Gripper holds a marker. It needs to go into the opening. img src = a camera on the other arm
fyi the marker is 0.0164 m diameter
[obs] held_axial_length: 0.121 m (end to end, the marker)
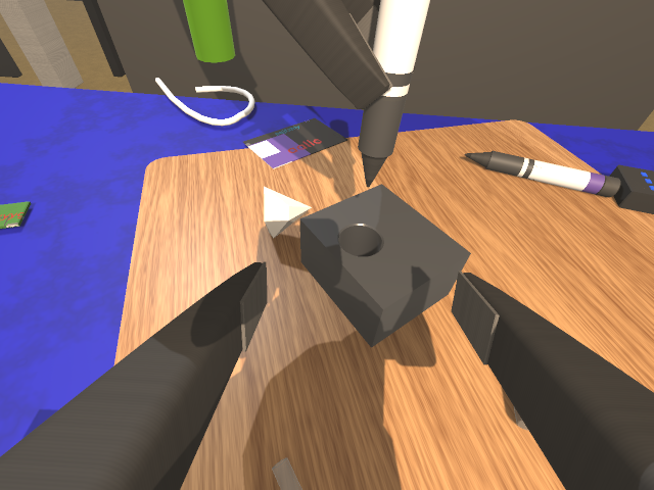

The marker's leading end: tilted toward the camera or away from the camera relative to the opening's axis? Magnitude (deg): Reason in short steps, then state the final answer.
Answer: If it were straight, the marker would be seen about 54° from end-on
It's seen about 56° from end-on
Its upper end leans 56 - 54 = 2° away from the camera, so its leading end points toward the camera
Final answer: toward, 2°
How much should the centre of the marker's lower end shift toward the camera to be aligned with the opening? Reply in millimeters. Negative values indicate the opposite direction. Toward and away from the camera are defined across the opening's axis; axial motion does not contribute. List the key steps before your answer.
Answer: Leading end at (367, 186), opening at (360, 239)
Gap along the axis ≈ 26.1 mm
Pushed straight in, it lands at (361, 223)
Its miss has a component of 15.4 px away from the camera
Scale that way ≈ 1.27 px/mm
Offset = 15.4 / 1.27 = 12.1 mm
Final answer: +12.1
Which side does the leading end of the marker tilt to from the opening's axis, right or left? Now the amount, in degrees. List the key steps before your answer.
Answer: Leading end at (367, 186)
50 mm back along its center line: (388, 81)
If it were straight, that would be at (384, 82)
The difference has a component of 3.7 px right
At about 2.56 px/mm, that's 3.7 / 2.56 = 1.4 mm
Its upper end leans asin(1.4 / 50) = 2° that way, so its leading end points left
Final answer: left, 2°
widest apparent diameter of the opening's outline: 44 px
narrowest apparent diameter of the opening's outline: 31 px
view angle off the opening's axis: 44°
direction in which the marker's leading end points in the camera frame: [-0.08, 0.70, 0.71]
